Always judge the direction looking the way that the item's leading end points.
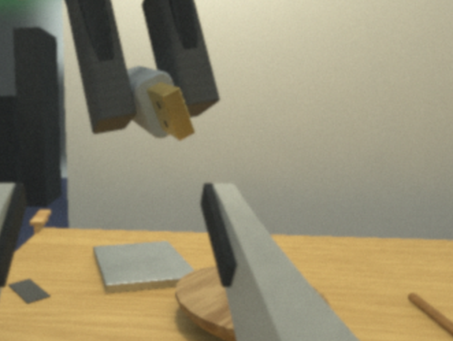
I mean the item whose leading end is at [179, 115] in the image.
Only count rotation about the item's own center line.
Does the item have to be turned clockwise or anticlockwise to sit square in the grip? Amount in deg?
anticlockwise, 17 degrees
